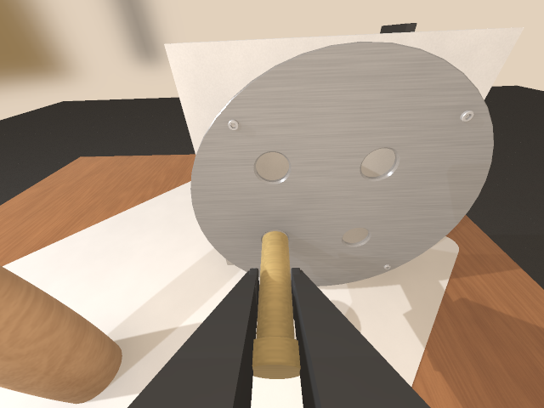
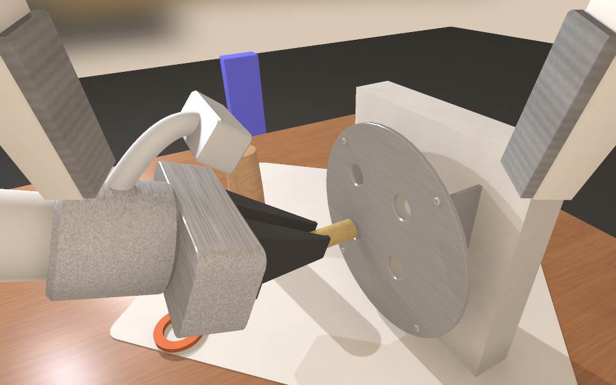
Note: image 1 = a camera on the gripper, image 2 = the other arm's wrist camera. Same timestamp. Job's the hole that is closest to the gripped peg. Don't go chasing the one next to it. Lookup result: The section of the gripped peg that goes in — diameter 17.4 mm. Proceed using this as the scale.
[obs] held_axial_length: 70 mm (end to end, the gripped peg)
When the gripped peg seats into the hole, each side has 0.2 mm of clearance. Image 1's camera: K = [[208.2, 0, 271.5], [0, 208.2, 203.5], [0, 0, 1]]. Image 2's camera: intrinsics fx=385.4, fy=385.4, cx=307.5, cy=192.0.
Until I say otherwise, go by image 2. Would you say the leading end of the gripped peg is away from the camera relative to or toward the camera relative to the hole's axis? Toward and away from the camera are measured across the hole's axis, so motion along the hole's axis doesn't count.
Toward
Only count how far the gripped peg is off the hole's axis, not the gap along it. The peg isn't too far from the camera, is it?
No, it isn't.
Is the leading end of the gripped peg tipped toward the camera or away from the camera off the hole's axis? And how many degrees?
Toward, 1°
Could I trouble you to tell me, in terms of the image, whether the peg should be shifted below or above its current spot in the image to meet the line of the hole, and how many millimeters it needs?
Below, 2.7 mm
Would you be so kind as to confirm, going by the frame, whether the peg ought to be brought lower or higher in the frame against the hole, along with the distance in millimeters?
Lower, 2.7 mm
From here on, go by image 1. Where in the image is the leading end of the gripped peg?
(275, 240)
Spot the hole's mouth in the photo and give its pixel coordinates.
(275, 239)
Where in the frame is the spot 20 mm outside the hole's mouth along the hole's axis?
(275, 264)
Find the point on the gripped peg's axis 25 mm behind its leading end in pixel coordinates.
(275, 273)
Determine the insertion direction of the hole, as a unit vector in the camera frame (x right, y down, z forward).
[0.00, -0.63, 0.78]
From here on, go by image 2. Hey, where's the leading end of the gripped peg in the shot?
(351, 228)
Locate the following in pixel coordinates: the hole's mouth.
(354, 230)
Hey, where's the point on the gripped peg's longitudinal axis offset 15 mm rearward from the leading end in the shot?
(336, 233)
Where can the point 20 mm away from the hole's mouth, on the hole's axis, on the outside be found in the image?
(334, 237)
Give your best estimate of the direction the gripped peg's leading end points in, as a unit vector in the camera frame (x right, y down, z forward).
[0.89, -0.27, 0.36]
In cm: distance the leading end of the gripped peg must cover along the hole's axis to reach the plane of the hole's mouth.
0.36 cm
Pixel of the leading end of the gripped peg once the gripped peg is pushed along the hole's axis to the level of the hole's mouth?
(354, 227)
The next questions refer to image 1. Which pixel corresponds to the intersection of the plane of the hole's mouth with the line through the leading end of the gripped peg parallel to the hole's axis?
(275, 236)
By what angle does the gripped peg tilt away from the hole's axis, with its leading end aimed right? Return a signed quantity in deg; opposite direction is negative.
1
